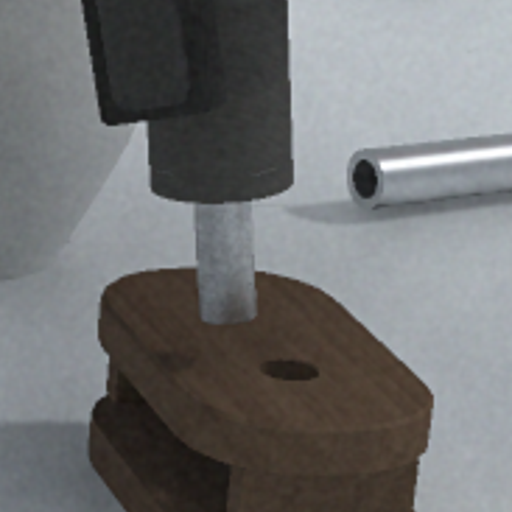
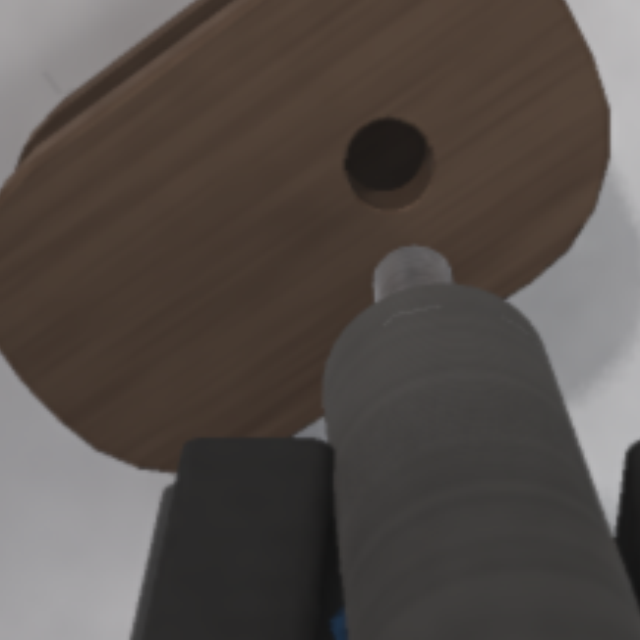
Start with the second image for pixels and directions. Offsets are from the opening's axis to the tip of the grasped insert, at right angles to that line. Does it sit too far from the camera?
Yes.

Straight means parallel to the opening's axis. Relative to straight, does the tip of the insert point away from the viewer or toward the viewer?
toward

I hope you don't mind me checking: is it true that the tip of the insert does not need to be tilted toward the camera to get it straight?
Yes

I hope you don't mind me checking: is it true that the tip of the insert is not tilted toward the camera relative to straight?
No
